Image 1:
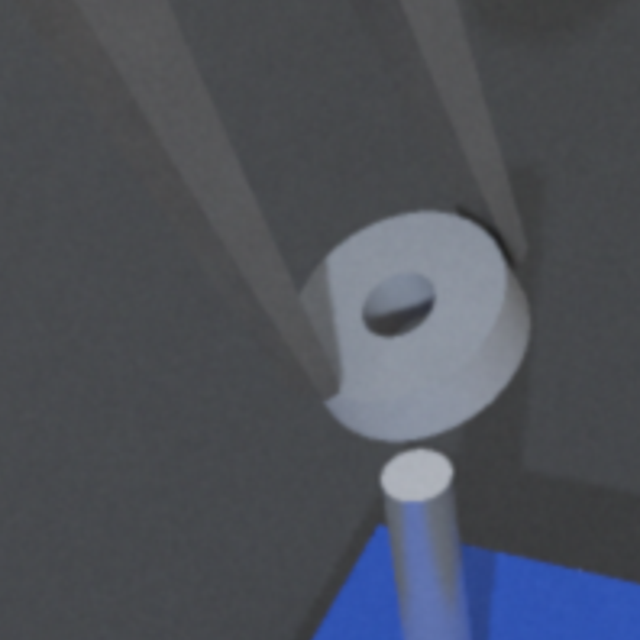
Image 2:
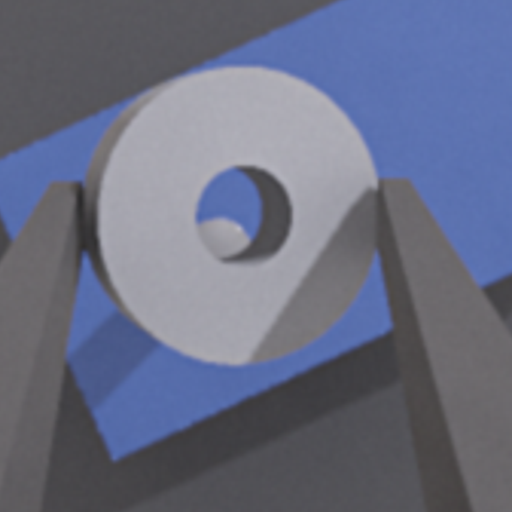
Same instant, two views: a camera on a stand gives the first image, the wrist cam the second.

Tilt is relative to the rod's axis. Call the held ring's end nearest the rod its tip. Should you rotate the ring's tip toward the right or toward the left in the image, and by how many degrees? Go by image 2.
Toward the right, 17°
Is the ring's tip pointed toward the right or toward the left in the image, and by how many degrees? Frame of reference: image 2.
Toward the left, 17°
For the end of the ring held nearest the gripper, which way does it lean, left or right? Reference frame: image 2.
right
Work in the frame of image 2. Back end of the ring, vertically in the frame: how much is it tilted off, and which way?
3°, down
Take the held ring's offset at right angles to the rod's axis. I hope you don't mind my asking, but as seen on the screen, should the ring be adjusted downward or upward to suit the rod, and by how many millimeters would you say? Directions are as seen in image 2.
Downward, 6.0 mm
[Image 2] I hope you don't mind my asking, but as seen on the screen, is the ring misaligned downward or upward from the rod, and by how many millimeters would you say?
Upward, 6.0 mm
